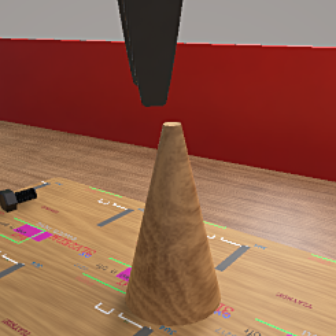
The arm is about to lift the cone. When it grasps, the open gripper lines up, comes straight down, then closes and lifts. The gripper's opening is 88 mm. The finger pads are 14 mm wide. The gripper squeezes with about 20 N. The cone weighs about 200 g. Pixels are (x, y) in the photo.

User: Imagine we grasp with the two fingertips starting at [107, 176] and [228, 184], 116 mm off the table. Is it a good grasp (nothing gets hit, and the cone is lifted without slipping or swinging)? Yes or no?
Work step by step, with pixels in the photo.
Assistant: Way in: clear.
Between the pads: nothing. They close 3 mm to the side of it.
Answer: No
